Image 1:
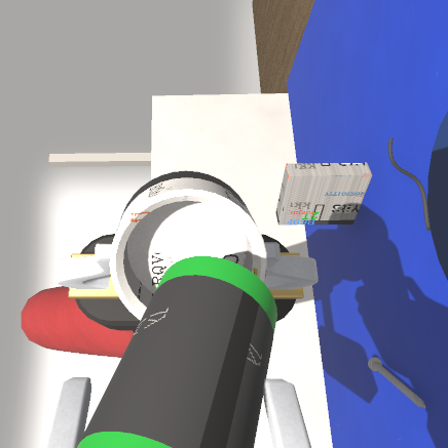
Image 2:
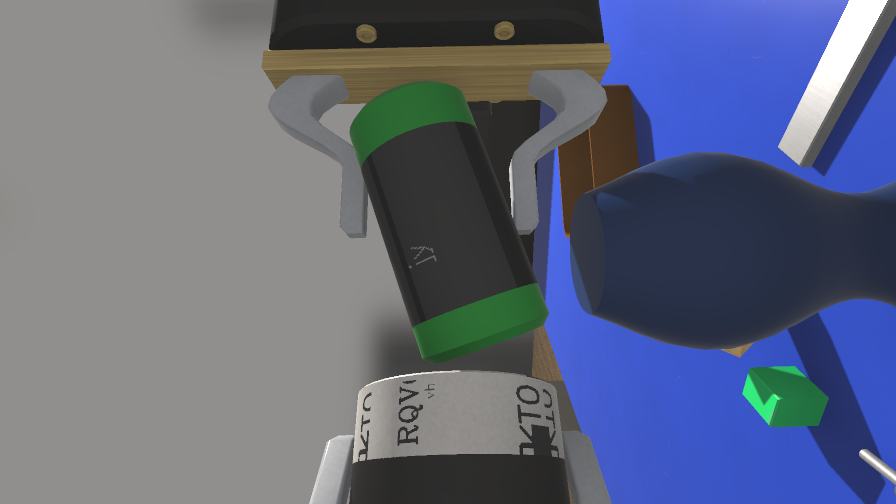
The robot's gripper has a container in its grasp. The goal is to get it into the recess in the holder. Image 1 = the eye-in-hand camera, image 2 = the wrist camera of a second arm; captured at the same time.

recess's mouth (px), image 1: (187, 265)
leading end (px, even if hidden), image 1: (217, 298)
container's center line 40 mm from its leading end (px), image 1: (169, 441)
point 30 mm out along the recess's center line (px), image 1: (192, 321)
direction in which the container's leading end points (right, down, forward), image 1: [0.34, -0.48, 0.81]
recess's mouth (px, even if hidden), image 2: (457, 394)
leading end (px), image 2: (488, 343)
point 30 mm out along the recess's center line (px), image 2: (454, 275)
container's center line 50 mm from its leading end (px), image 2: (420, 151)
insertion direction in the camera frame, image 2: [0.02, 0.87, -0.50]
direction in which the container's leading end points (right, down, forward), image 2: [0.33, 0.92, -0.20]
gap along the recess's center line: 10.1 mm
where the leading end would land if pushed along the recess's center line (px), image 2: (491, 389)
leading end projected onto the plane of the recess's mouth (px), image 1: (214, 281)
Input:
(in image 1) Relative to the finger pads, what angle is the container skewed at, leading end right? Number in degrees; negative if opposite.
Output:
18
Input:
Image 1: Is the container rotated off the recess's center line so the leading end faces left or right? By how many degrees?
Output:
right, 20°
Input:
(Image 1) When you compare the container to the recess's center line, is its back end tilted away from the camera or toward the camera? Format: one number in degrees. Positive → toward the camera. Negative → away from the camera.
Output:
-15
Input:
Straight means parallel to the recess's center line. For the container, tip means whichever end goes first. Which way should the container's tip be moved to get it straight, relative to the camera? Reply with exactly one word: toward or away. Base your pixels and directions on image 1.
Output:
away
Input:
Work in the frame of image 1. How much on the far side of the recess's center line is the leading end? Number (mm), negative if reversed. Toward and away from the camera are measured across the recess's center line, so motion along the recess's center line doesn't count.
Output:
5.8
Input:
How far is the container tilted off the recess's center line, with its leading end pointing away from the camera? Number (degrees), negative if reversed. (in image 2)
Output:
18
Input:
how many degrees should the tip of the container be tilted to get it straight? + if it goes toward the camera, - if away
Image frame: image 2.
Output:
+18°
